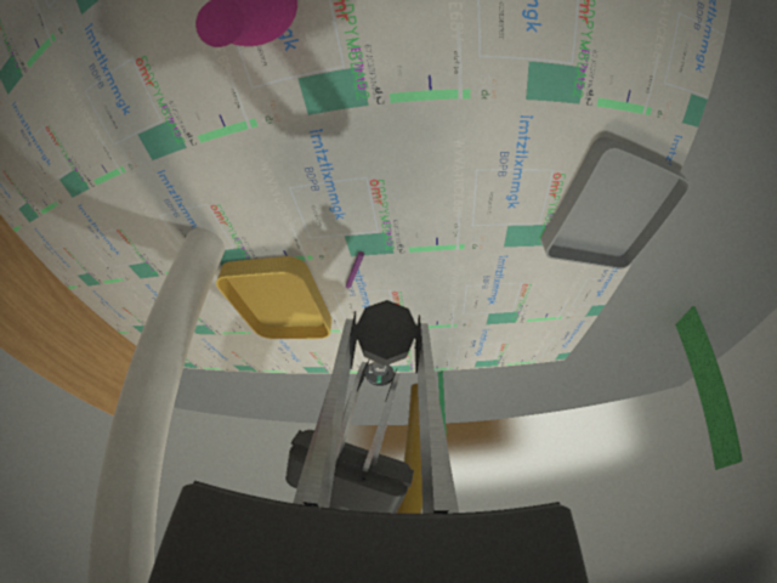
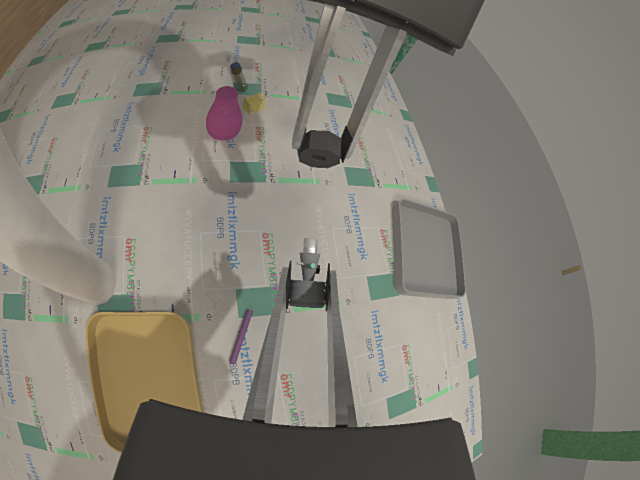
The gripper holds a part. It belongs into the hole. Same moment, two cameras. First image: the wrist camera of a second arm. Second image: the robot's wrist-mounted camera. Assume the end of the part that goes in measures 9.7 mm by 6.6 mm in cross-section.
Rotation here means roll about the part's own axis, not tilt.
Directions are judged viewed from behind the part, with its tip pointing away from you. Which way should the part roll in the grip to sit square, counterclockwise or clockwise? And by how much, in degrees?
Counterclockwise, 14°
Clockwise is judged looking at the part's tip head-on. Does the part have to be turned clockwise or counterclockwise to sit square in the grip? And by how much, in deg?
Clockwise, 14°
